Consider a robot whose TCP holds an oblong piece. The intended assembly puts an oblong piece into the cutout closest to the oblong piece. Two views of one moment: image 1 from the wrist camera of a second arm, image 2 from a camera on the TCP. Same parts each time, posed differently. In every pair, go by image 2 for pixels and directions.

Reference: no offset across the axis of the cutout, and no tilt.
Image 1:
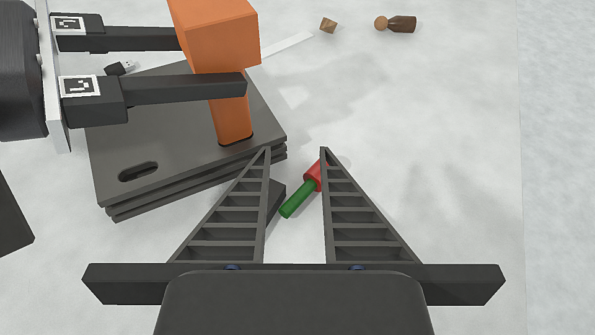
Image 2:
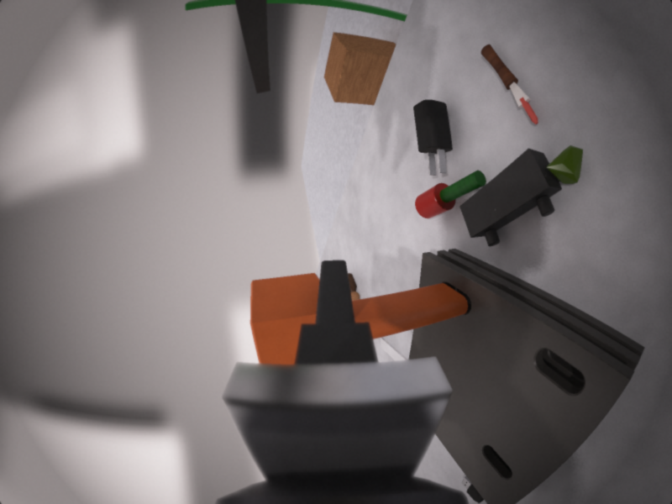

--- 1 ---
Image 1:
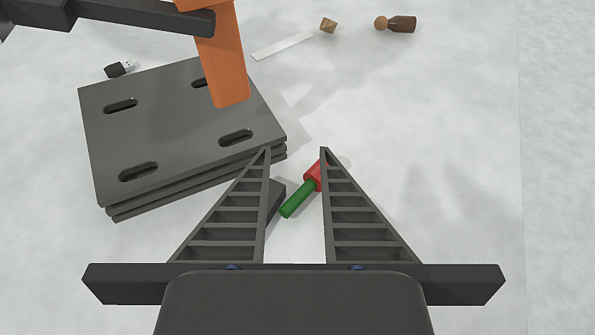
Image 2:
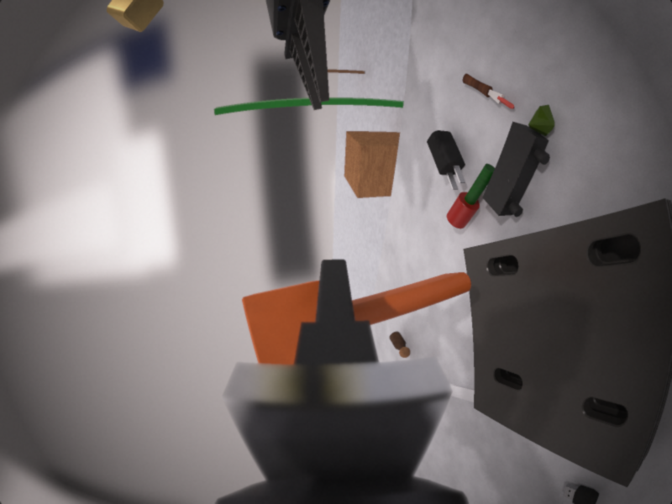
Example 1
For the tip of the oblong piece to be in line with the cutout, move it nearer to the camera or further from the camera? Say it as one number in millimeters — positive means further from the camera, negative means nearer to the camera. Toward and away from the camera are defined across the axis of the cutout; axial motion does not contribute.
-5
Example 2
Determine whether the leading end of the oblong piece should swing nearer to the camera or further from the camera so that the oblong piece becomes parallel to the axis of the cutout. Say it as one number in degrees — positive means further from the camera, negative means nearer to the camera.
-1
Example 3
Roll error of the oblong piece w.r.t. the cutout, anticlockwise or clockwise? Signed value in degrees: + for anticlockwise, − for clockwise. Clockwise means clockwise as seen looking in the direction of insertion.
0
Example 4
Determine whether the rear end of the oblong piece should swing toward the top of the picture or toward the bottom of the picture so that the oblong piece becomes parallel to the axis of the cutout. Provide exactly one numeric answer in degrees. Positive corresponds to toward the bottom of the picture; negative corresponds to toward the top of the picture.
-5
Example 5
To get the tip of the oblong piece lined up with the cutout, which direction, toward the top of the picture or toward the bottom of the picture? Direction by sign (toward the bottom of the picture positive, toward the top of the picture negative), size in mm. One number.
-4
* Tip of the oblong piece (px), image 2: (456, 282)
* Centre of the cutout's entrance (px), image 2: (501, 266)

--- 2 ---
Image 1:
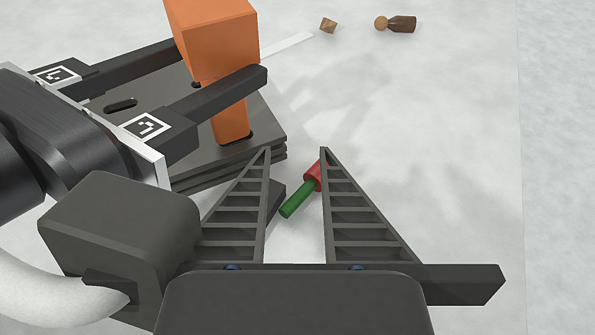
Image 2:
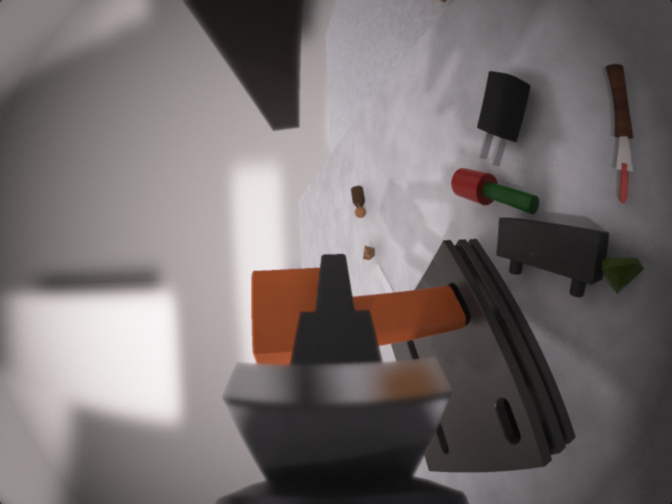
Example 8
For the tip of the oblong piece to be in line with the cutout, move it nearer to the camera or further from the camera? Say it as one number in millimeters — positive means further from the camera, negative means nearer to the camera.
+3
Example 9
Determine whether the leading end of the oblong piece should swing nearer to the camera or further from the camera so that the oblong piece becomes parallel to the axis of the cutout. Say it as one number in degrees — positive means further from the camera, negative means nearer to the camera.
-1
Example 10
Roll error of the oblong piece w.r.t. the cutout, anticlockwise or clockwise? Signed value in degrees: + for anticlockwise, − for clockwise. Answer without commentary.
+1
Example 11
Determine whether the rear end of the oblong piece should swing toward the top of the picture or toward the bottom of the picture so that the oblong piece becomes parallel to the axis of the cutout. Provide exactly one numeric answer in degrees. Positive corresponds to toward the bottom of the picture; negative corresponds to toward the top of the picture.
+1
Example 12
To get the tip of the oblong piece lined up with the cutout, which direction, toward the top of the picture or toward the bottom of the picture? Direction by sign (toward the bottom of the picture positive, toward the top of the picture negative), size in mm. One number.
-1
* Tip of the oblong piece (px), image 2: (454, 306)
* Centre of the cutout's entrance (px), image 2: (457, 303)

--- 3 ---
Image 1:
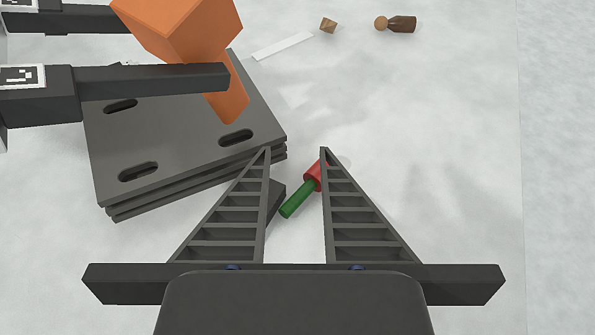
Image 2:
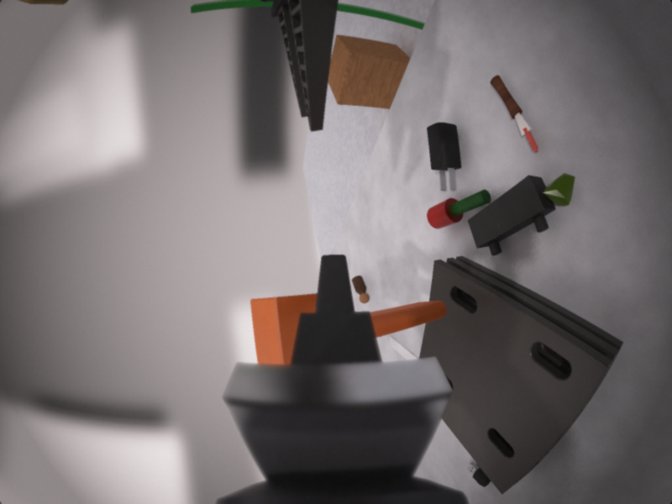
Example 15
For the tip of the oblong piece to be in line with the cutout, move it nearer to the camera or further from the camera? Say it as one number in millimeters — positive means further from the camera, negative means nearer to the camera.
-7
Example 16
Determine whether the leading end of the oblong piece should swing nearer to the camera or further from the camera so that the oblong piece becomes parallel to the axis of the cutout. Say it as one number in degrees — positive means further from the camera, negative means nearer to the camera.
-18
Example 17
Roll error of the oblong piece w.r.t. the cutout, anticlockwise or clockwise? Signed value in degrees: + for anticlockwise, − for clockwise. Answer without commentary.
+27
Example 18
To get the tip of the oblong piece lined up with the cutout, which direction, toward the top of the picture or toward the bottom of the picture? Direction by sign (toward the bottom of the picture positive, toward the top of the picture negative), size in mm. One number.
-1
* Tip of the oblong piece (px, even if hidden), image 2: (430, 309)
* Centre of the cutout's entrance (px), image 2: (462, 299)
